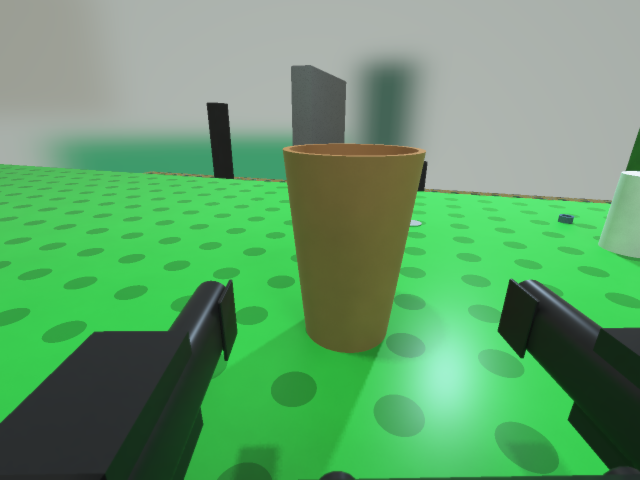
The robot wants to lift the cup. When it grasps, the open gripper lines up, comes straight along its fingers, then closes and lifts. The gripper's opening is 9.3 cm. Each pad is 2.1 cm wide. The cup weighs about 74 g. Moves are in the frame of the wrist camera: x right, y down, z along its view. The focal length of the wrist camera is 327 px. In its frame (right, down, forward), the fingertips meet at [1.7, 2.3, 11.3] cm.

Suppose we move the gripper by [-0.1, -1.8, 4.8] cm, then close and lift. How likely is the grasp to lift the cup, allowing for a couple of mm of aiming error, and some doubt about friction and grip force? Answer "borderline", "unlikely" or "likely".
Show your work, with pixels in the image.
Open fingertips: [259, 250] and [446, 250]
Their height above the table: 6.6 cm
Way in: clear.
The fingers overlap it by 0.3 cm from their tips.
They meet a corner or a slope.
That's too steep for friction to hold.
Answer: unlikely

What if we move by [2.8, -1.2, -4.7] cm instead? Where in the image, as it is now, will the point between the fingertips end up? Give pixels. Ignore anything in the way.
[545, 296]

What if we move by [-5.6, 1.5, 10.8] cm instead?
[262, 296]

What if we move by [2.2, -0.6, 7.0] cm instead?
[389, 269]

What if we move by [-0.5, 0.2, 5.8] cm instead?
[343, 288]

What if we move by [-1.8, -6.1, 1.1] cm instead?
[317, 138]

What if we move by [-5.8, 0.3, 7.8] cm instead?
[250, 283]

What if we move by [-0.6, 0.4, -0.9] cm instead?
[355, 324]

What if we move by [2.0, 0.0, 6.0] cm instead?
[390, 283]
